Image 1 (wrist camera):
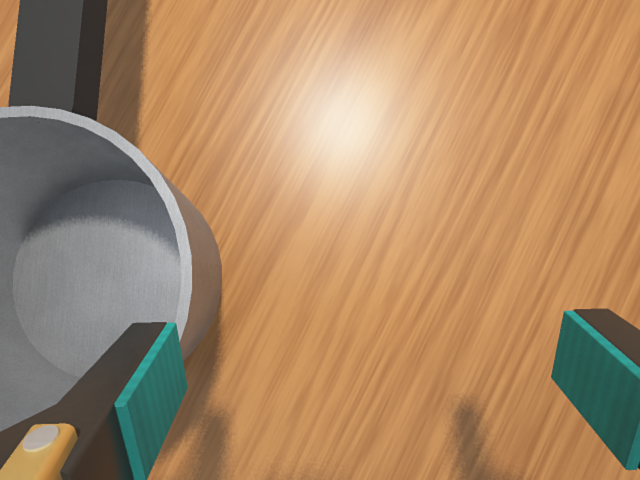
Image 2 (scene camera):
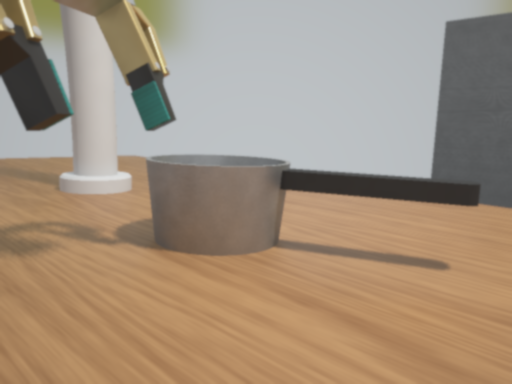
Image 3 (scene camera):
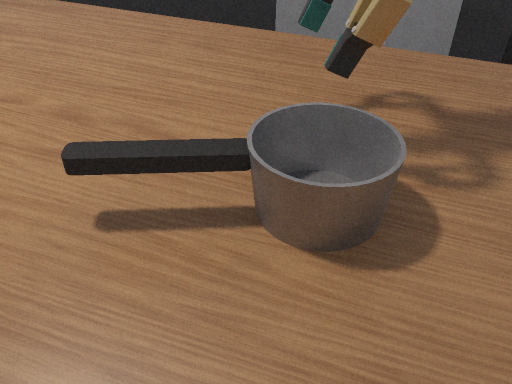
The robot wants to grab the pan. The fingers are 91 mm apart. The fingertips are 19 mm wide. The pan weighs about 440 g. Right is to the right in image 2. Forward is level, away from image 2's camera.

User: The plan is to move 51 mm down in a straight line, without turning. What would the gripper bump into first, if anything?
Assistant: The pan
